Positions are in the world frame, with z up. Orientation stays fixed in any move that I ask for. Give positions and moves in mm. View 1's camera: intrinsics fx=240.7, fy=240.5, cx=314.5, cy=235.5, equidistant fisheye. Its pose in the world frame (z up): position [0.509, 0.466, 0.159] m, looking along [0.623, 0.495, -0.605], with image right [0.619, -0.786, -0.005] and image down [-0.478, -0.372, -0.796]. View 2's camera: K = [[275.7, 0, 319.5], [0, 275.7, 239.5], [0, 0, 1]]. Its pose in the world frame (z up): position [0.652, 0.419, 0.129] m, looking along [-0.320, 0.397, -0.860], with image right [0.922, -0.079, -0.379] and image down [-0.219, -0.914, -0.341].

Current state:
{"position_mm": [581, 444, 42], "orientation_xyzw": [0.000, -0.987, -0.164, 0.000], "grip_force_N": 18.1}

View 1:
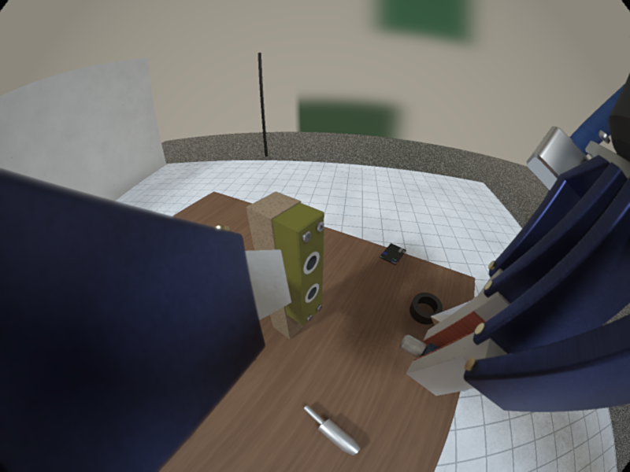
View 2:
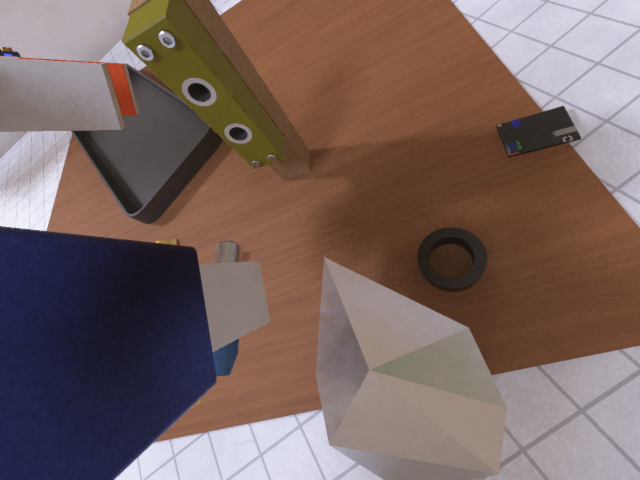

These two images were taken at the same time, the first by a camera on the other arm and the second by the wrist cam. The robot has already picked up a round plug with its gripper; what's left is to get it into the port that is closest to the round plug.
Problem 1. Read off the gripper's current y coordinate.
444 mm

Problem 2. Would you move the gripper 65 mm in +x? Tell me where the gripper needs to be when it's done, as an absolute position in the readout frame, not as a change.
[646, 444, 42]
